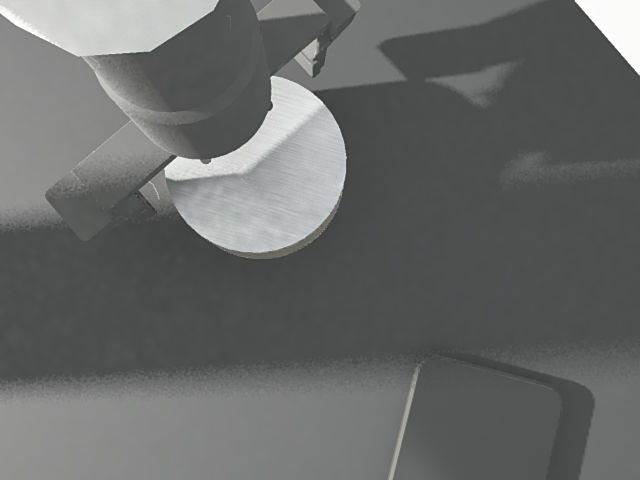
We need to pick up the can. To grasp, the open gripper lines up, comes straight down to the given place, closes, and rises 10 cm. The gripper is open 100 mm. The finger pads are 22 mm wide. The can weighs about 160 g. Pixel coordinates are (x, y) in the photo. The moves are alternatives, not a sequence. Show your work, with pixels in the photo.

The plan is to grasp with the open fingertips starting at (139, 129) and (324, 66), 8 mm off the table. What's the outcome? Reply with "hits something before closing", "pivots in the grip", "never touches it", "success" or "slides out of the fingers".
Way in: clear.
The fingers overlap it by 27 mm from their tips.
They meet a corner or a slope.
That's too steep for friction to hold.
Answer: slides out of the fingers

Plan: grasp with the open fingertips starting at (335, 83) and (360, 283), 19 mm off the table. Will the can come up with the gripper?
Way in: clear.
The fingers overlap it by 16 mm from their tips.
They meet a corner or a slope.
That's too steep for friction to hold.
Answer: No

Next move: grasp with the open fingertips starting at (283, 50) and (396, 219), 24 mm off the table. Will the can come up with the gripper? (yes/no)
Way in: clear.
The fingers overlap it by 11 mm from their tips.
They meet a corner or a slope.
That's too steep for friction to hold.
Answer: no
